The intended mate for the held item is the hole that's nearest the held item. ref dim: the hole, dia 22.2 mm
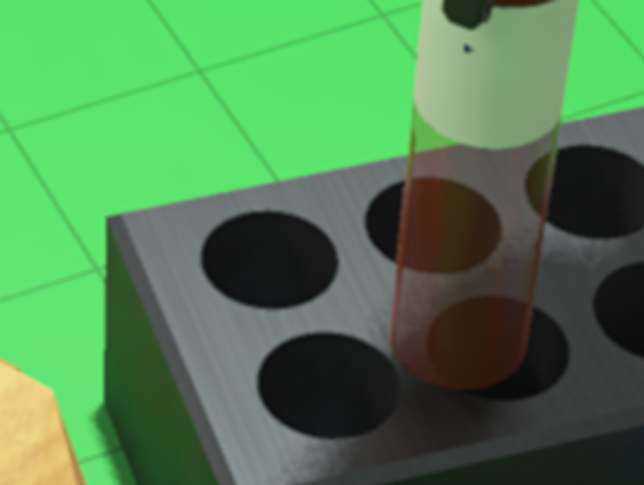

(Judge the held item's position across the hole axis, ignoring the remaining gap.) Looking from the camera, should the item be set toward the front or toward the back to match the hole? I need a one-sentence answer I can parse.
It should be set toward the back.
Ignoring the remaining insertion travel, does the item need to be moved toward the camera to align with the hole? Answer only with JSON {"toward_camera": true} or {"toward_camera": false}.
{"toward_camera": false}
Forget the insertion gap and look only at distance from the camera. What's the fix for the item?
Move it away from the camera.
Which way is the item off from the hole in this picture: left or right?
left
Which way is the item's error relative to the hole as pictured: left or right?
Left
